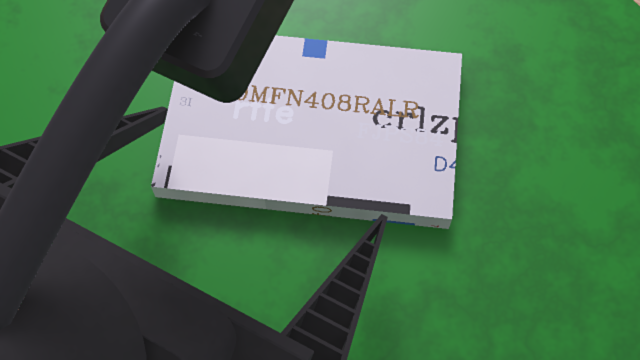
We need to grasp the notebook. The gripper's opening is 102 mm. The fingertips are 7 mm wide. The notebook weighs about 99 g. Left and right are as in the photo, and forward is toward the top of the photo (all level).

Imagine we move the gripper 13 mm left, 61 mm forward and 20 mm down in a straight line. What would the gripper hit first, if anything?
The notebook
